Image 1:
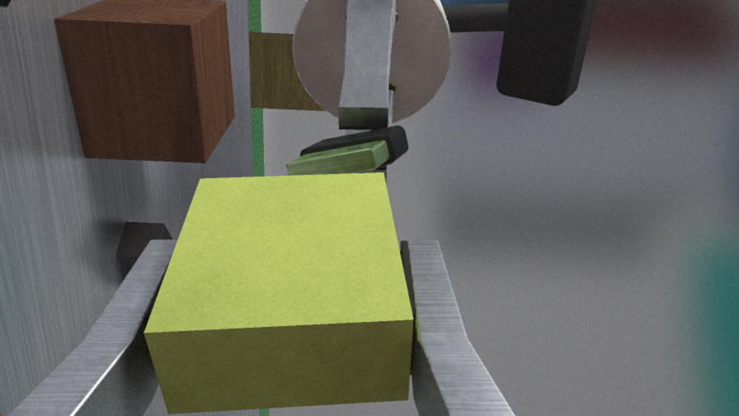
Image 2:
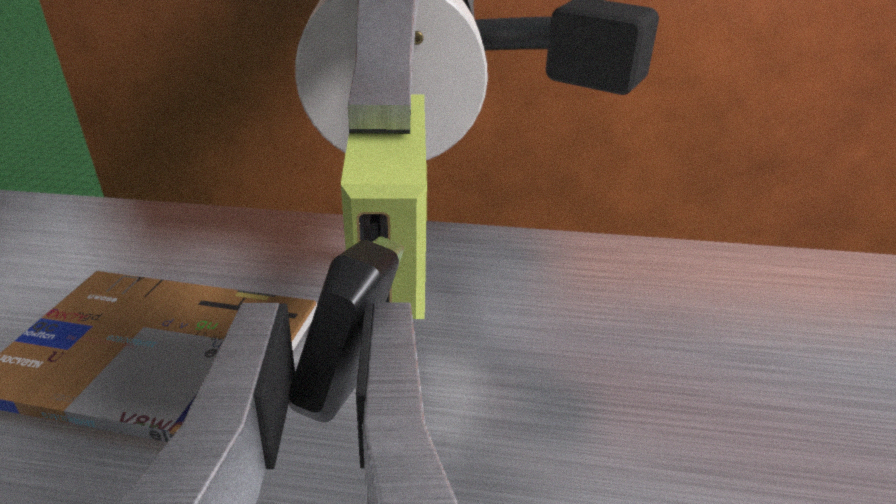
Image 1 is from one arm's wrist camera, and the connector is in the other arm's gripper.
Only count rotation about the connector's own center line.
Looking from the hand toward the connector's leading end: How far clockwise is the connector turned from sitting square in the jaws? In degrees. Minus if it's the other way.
+19
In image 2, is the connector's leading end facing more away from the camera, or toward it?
Away
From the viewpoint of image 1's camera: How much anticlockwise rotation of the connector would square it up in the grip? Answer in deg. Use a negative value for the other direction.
-19
